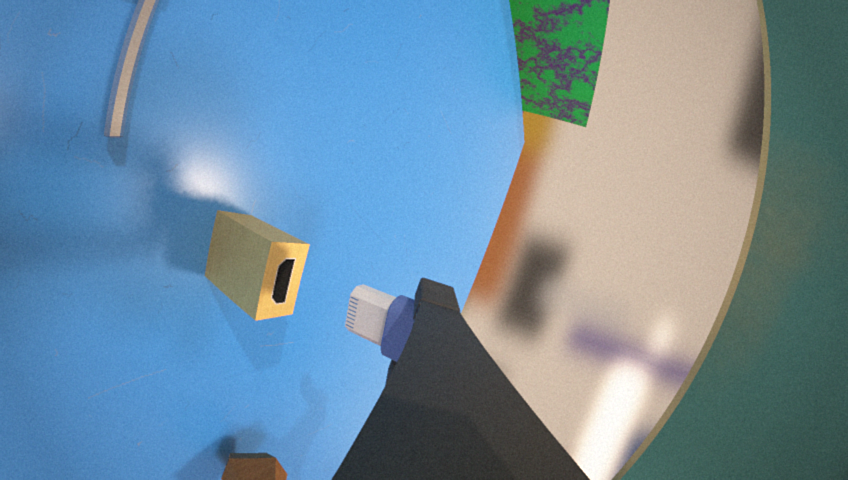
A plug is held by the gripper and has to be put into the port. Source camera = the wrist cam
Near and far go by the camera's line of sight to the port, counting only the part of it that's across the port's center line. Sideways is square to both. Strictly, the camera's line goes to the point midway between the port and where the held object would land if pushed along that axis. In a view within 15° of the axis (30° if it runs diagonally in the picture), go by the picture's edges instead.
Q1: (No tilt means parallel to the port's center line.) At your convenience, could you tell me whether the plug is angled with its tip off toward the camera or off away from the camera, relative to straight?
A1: Away
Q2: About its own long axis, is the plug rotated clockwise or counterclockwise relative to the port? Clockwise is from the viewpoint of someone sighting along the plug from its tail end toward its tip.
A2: Counterclockwise
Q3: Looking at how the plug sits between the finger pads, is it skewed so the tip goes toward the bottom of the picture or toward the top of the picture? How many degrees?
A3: 7° down
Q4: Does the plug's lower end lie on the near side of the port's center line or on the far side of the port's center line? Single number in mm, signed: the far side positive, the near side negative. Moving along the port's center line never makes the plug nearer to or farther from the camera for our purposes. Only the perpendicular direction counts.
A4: 9.4
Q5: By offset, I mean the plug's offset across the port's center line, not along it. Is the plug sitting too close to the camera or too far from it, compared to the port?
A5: Too far
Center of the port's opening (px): (282, 281)
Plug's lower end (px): (353, 308)
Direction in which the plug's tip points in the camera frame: [-0.89, -0.25, 0.39]
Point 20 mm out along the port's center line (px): (318, 303)
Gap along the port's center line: 28.4 mm
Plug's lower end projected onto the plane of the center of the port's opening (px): (301, 279)
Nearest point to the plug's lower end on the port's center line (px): (335, 313)
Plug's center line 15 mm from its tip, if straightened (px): (386, 325)
